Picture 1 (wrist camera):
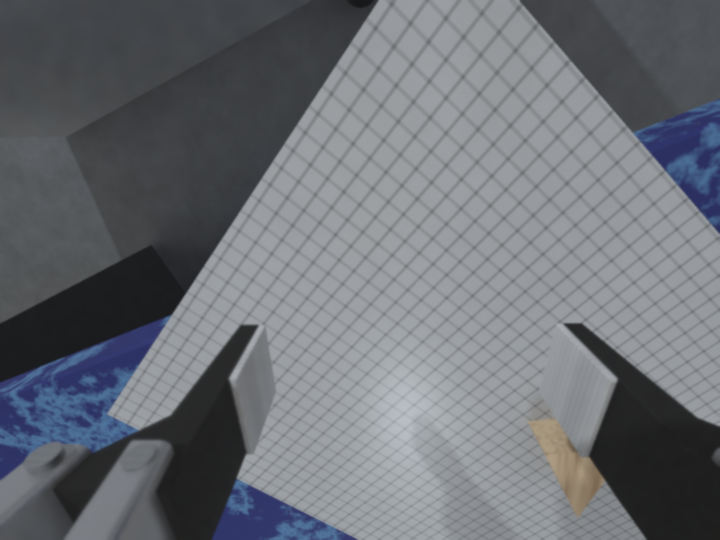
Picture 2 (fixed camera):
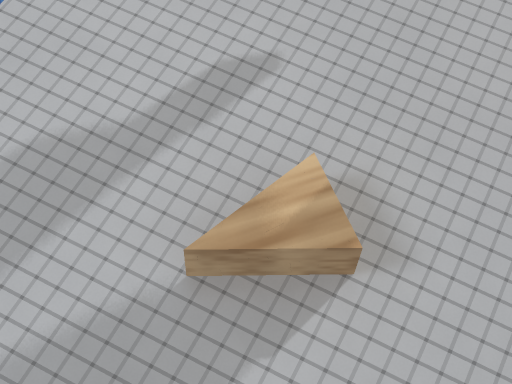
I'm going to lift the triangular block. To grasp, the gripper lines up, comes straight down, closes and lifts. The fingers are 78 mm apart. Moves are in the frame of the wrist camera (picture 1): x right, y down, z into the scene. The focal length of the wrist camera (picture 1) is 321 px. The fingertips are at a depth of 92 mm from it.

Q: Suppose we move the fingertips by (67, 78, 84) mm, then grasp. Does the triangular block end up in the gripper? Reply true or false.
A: false
